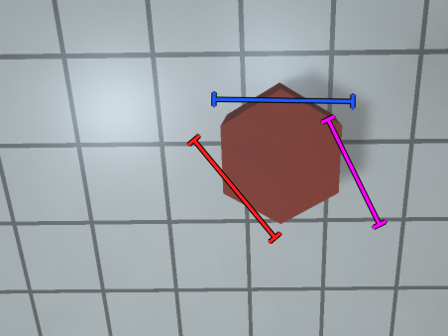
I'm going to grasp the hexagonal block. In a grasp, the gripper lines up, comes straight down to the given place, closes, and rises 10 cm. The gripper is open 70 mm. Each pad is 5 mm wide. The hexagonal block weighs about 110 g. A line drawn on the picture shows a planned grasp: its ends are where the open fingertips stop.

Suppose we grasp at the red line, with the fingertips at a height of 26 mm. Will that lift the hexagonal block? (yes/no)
no
